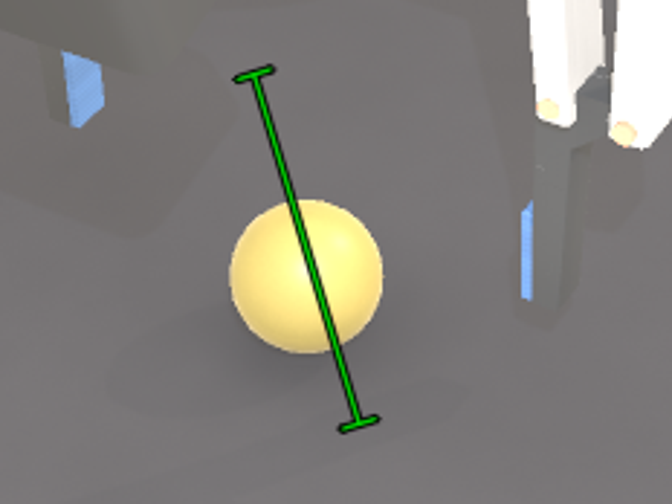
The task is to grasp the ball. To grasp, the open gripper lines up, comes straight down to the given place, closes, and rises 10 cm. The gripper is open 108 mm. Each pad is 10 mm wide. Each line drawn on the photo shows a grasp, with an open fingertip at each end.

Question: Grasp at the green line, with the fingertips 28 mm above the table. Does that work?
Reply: No.
